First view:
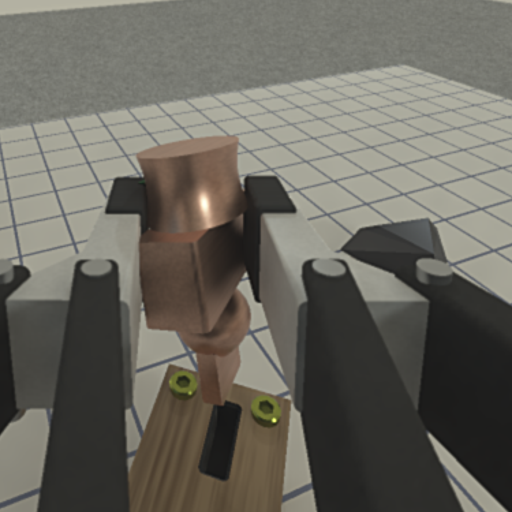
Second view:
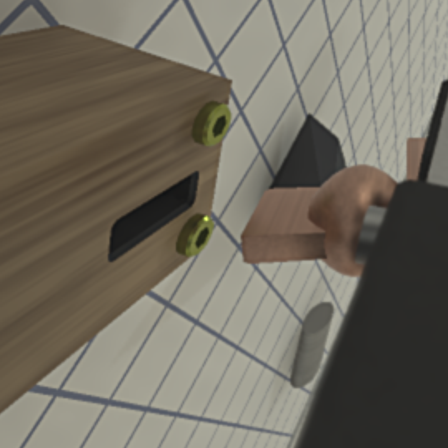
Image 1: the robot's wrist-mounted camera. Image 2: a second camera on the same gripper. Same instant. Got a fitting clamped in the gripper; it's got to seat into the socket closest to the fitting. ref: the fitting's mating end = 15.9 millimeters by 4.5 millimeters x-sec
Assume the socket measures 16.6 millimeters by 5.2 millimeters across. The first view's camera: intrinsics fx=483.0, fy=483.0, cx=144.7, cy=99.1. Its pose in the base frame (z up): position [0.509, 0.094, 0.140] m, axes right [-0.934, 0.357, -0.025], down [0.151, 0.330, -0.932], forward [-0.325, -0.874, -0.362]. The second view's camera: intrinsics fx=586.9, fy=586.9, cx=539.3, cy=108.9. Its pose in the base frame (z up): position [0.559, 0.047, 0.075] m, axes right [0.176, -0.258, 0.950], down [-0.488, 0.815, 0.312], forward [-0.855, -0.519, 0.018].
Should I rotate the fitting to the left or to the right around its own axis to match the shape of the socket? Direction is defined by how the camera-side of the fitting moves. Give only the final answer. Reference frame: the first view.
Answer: Right

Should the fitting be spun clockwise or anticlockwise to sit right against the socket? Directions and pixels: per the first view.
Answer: anticlockwise

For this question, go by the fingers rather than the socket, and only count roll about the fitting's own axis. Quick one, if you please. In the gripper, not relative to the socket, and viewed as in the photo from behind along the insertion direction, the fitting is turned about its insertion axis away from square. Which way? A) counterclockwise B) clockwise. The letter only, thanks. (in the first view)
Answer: B

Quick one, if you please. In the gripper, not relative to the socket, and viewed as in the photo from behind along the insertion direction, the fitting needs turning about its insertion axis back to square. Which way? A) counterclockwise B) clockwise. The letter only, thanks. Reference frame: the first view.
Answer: A

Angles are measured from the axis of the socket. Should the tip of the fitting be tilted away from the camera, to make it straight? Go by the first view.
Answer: Yes

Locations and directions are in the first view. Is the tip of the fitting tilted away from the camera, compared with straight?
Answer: No

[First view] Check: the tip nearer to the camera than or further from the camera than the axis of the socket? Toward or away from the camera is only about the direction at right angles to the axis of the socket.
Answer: Further

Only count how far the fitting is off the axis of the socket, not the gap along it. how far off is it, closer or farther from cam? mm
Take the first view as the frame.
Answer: farther, 3.6 mm
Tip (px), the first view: x=223, y=382
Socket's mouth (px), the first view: x=221, y=436
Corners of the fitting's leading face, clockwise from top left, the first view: x=223, y=362, x=240, y=364, x=223, y=405, x=203, y=402
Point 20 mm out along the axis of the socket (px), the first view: x=224, y=372
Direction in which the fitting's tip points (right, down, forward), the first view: [0.15, 0.99, 0.01]
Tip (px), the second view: x=255, y=223
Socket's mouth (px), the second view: x=157, y=212
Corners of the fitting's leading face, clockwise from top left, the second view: x=265, y=190, x=267, y=214, x=243, y=262, x=240, y=235
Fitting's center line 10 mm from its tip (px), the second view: x=325, y=220
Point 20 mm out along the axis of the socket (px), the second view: x=290, y=255
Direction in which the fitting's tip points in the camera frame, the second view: [-0.98, 0.01, -0.22]
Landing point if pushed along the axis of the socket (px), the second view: x=174, y=197
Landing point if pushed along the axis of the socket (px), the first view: x=221, y=421

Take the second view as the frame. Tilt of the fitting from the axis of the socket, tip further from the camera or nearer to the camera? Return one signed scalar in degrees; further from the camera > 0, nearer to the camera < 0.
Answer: -5

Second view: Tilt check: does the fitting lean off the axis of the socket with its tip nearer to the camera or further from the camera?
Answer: Nearer
